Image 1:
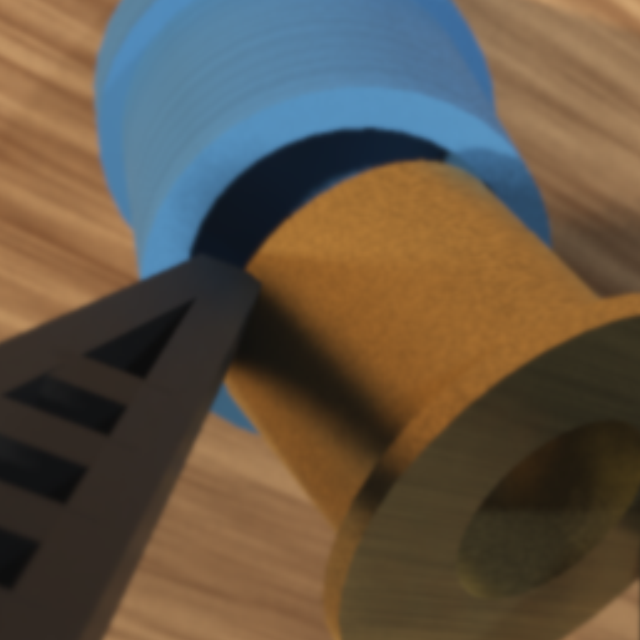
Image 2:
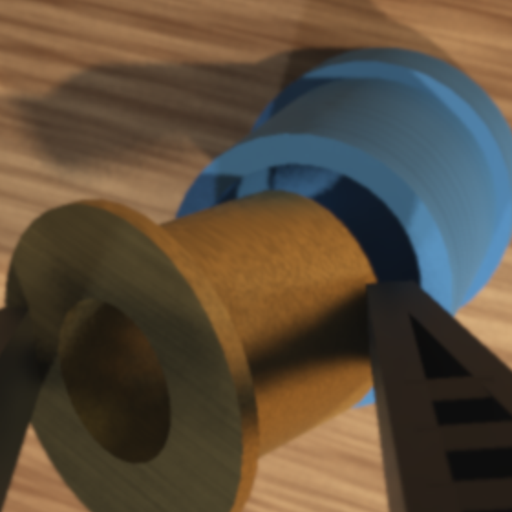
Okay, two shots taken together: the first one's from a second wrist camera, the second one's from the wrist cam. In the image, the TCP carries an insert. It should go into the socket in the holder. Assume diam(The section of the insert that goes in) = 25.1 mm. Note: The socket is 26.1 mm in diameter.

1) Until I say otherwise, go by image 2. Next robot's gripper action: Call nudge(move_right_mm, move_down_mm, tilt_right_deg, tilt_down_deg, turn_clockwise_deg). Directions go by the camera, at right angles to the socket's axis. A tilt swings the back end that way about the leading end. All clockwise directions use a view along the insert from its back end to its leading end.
nudge(-0.3, -1.0, 24, 1, 0)
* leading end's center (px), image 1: [367, 299]
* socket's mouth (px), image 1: [353, 277]
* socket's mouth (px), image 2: [305, 277]
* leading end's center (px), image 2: [293, 304]
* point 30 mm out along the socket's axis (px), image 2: [199, 403]
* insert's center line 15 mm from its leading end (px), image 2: [189, 349]
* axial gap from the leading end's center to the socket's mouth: 5 mm
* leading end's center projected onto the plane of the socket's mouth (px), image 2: [308, 286]
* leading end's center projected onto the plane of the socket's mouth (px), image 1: [355, 266]
